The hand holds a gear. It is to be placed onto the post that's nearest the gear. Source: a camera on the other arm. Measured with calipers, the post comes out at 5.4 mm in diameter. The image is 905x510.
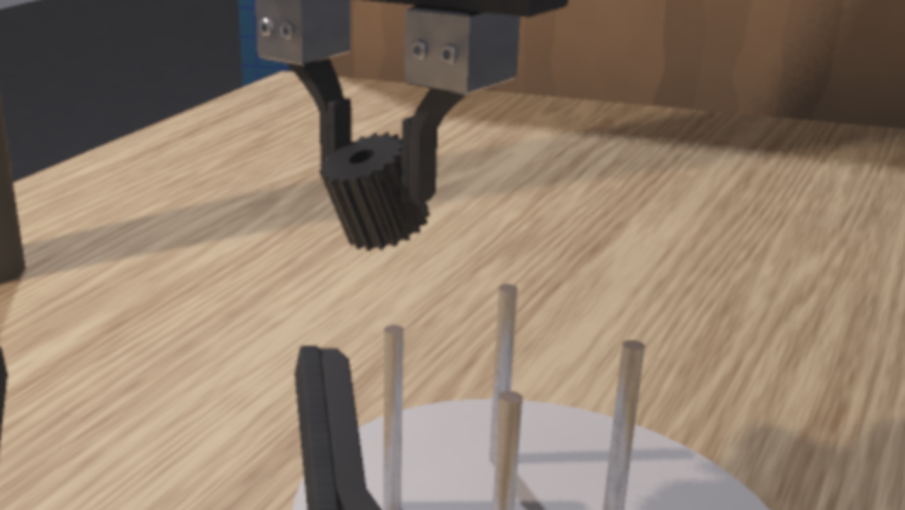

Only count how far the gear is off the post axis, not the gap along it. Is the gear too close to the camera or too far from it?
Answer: Too close

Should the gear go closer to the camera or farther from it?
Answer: Farther

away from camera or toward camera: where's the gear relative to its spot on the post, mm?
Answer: toward camera, 3 mm

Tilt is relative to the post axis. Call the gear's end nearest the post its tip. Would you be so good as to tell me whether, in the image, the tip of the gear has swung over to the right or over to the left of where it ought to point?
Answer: It has swung 18.0° over to the right.

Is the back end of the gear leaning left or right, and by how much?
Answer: Left, 18.0°

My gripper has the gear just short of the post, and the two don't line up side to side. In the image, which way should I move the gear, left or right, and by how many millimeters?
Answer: Right, 2 mm

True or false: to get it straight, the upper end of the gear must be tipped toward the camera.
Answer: False

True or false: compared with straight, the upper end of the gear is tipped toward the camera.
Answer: True
